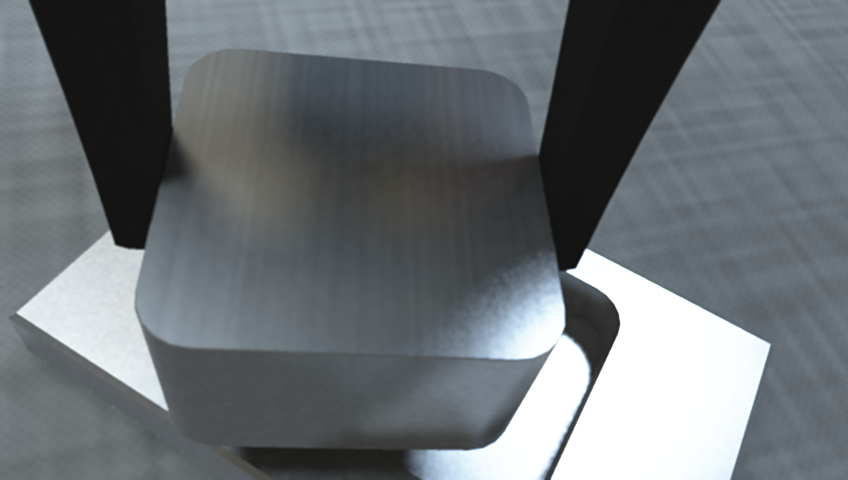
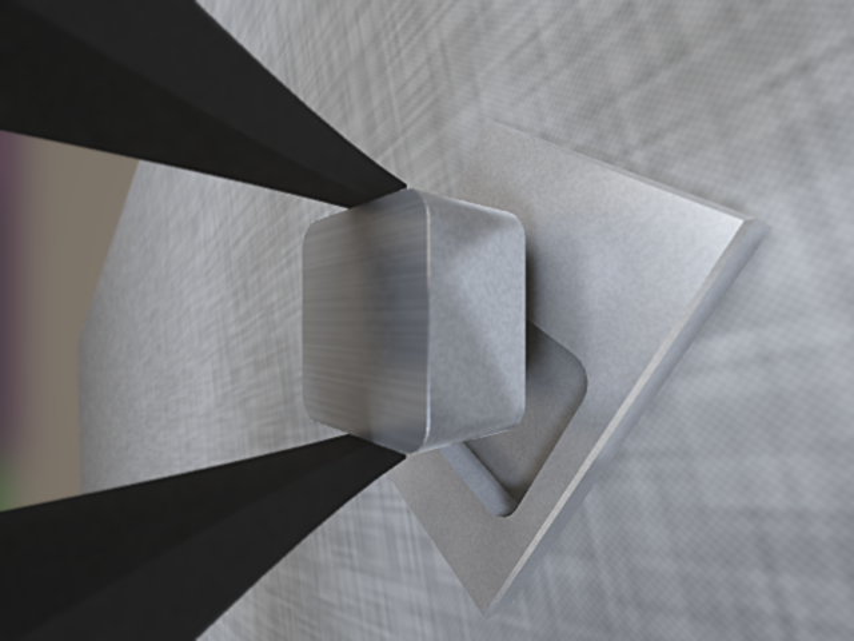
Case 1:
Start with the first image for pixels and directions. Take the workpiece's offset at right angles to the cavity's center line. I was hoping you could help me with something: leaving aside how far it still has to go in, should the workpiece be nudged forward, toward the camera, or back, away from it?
back
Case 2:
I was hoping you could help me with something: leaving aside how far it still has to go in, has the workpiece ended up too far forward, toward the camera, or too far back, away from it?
forward
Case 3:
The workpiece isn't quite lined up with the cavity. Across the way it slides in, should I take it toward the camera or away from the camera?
away
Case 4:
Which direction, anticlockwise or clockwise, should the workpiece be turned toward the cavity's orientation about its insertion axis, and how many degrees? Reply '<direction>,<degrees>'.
clockwise,31.6
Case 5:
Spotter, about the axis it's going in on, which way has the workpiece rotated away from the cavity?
Counterclockwise
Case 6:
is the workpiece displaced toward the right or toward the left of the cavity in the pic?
toward the left
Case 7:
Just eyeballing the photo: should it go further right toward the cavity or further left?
It should go further right.
